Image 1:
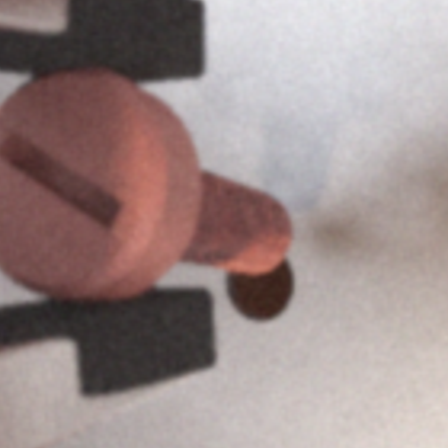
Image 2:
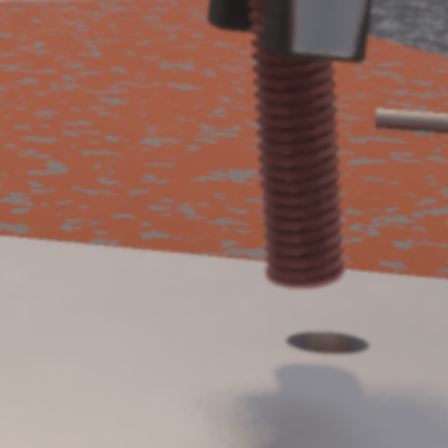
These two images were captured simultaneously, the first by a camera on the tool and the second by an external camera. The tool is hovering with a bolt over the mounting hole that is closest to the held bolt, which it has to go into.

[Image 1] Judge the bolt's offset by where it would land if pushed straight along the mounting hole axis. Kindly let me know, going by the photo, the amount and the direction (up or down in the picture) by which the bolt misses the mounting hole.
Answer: Up, 6.2 mm
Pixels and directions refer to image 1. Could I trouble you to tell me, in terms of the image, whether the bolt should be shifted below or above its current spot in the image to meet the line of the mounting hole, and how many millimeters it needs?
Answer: Below, 6.2 mm
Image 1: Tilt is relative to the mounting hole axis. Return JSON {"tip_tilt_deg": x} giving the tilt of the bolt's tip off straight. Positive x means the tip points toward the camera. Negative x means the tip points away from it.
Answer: {"tip_tilt_deg": -8}
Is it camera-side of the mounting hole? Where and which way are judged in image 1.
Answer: Yes.
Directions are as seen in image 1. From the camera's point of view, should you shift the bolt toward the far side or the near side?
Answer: The far side
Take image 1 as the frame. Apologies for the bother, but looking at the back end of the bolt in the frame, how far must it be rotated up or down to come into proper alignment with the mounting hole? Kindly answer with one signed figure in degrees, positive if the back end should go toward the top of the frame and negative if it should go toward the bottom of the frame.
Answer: -5°
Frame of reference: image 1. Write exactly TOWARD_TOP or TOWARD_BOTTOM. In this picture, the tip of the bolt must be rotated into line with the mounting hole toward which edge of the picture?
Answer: TOWARD_TOP
